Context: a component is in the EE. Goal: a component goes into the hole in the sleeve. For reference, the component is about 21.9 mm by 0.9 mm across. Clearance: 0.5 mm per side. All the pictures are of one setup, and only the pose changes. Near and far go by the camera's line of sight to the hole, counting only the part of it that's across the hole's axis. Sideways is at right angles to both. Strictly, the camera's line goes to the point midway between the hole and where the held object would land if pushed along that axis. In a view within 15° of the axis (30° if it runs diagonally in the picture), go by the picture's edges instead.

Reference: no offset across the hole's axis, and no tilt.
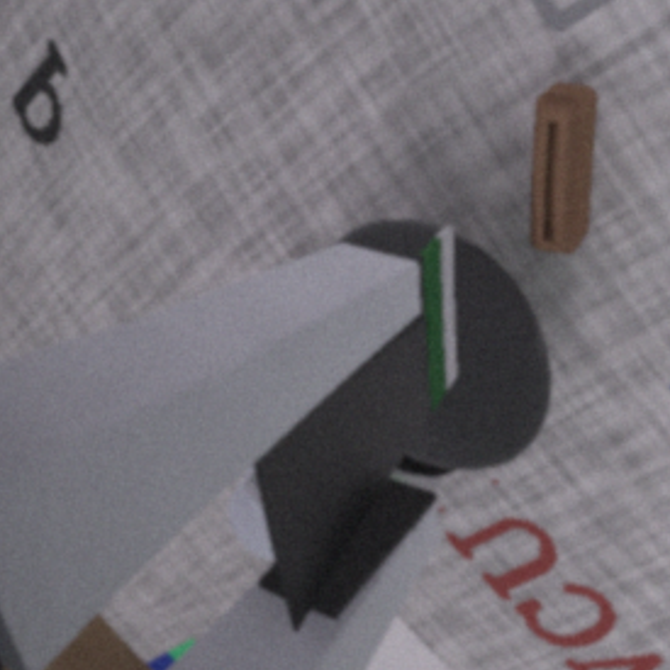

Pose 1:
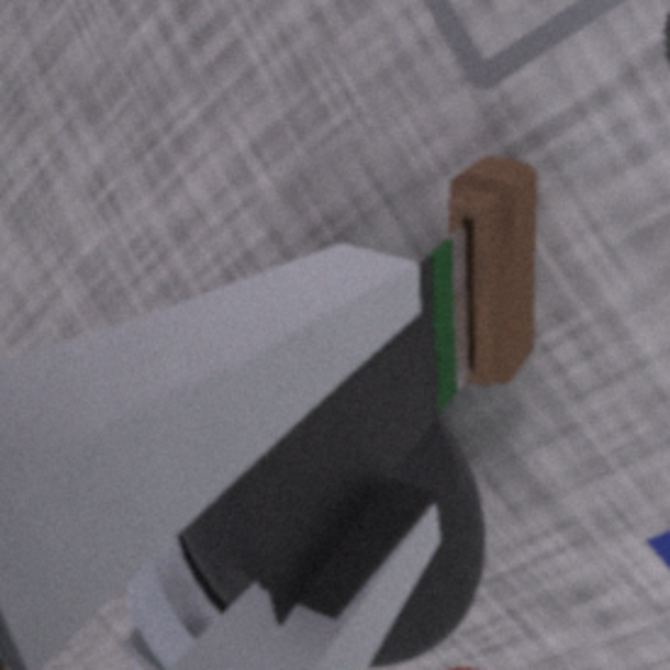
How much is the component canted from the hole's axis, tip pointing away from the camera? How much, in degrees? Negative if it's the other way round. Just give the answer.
0
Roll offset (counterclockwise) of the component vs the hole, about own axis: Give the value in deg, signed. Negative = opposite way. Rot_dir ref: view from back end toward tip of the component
0
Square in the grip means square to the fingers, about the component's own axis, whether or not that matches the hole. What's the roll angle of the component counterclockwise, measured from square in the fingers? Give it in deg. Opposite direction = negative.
0
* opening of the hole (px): (467, 298)
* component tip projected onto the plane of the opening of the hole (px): (467, 300)
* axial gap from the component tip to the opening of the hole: 1.5 mm

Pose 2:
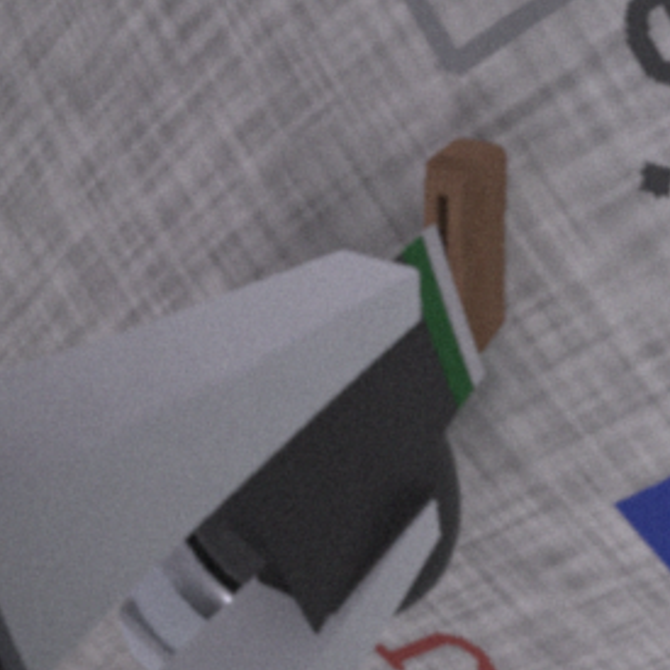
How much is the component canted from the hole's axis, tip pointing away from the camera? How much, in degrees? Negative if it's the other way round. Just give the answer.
0
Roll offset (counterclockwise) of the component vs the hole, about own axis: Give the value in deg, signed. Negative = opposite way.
18
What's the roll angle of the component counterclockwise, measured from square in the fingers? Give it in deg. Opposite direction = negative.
18
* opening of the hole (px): (442, 271)
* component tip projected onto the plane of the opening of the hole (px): (480, 274)
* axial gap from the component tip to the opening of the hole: 9.4 mm

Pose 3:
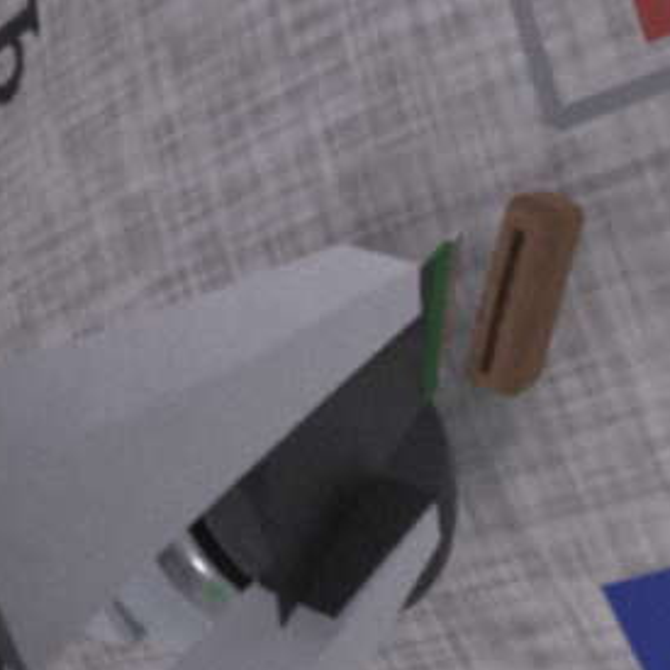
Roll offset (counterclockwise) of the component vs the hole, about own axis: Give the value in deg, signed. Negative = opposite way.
3
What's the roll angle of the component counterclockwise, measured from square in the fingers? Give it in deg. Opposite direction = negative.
-8
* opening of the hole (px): (500, 304)
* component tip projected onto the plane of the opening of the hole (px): (491, 286)
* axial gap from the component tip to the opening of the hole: 13.8 mm

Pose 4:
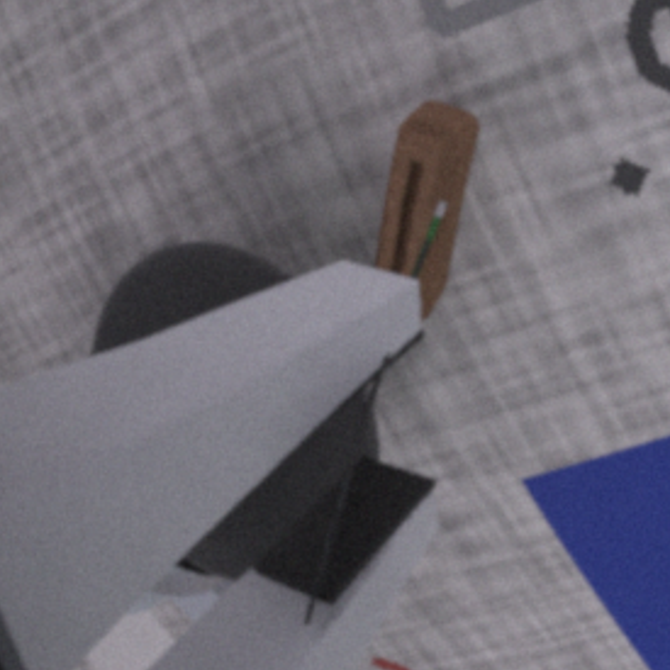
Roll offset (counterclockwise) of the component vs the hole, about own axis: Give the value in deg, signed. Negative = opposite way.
-11
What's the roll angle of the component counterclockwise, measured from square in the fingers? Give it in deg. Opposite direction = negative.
-22
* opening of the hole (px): (402, 238)
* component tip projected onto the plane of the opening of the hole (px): (431, 247)
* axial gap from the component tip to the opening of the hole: 7.1 mm

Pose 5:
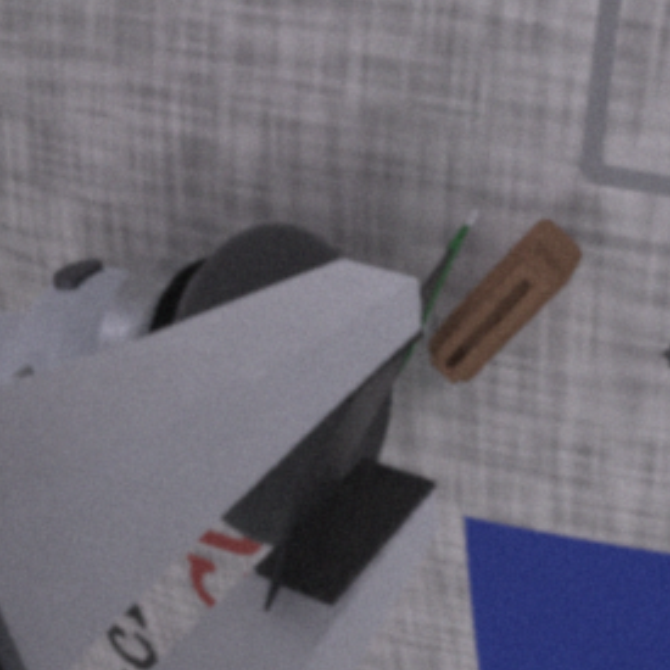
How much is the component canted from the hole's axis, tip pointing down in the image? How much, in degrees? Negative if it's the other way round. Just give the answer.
-6
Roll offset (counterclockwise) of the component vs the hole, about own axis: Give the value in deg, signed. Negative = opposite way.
15
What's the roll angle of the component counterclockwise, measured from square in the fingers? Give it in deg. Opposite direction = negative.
-25
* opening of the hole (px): (486, 326)
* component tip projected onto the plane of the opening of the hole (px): (498, 216)
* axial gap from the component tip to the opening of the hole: 22.6 mm

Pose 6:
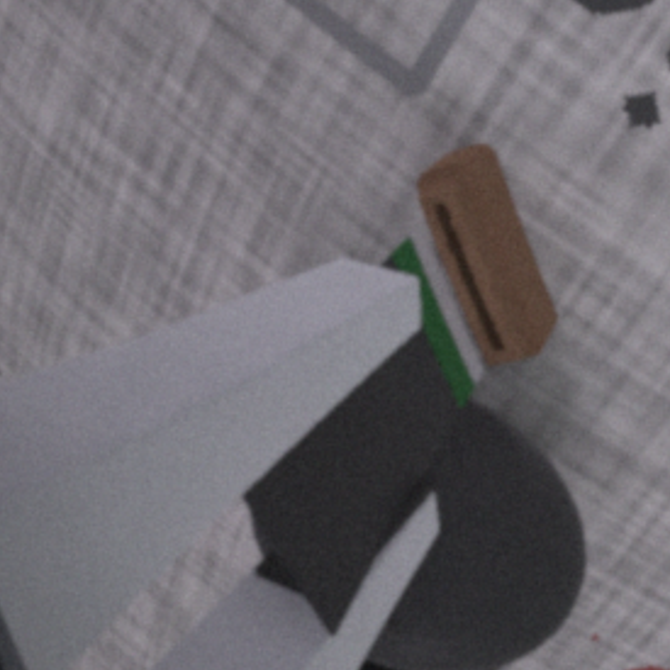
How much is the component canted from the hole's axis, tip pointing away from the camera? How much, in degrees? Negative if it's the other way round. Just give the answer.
0
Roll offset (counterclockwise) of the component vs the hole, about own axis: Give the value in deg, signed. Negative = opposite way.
0
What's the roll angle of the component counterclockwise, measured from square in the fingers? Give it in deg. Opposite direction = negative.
23
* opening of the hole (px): (468, 280)
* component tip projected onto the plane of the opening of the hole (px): (466, 281)
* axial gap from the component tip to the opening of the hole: 6.6 mm

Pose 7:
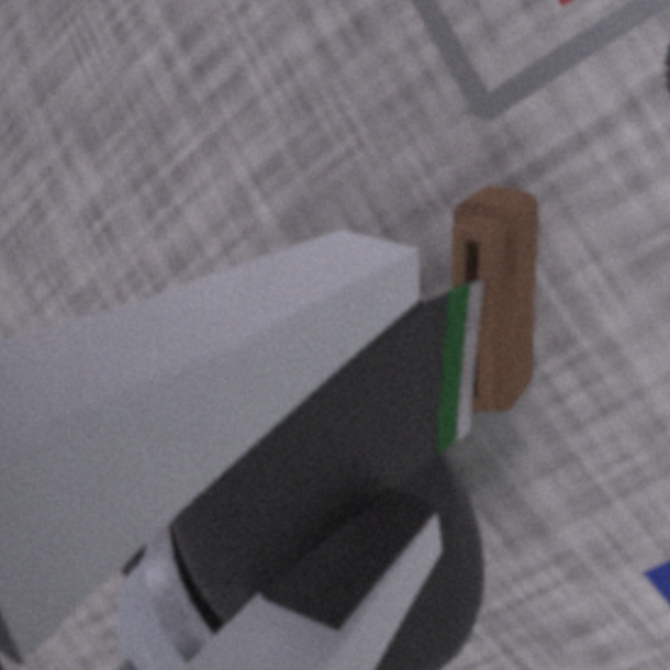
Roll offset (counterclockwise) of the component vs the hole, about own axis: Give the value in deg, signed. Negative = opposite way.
-3
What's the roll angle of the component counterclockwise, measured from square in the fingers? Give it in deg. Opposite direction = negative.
-2
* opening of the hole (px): (470, 322)
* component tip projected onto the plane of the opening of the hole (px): (477, 351)
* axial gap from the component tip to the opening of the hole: 1.8 mm
